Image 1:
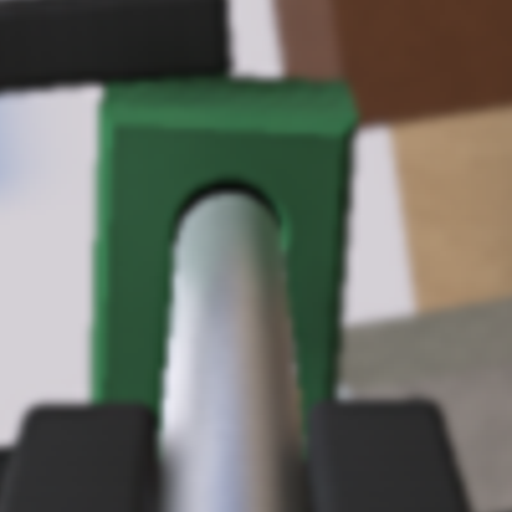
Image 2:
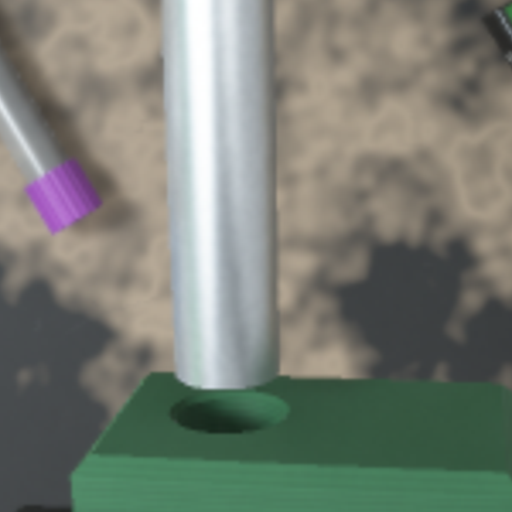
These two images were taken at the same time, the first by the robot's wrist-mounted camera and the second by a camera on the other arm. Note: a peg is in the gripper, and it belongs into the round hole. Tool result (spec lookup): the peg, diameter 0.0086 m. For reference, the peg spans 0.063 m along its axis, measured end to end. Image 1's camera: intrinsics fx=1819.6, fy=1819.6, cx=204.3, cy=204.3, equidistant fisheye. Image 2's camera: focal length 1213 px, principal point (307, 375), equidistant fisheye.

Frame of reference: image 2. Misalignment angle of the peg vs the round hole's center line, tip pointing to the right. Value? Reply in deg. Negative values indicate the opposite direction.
0
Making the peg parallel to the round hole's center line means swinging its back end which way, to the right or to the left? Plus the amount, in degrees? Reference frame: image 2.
0°
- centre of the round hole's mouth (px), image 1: (229, 233)
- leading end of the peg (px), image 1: (230, 244)
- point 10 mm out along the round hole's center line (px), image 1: (230, 269)
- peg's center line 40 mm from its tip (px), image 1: (232, 430)
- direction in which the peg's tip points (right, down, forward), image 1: [0.01, -0.26, 0.96]
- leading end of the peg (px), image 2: (227, 371)
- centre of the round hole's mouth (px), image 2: (229, 410)
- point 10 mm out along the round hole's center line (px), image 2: (225, 294)
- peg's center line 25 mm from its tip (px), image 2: (219, 64)
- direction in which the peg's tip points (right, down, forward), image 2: [0.01, 0.94, 0.34]
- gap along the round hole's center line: 0.34 cm
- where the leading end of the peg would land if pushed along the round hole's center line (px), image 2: (229, 410)
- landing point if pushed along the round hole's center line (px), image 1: (229, 233)
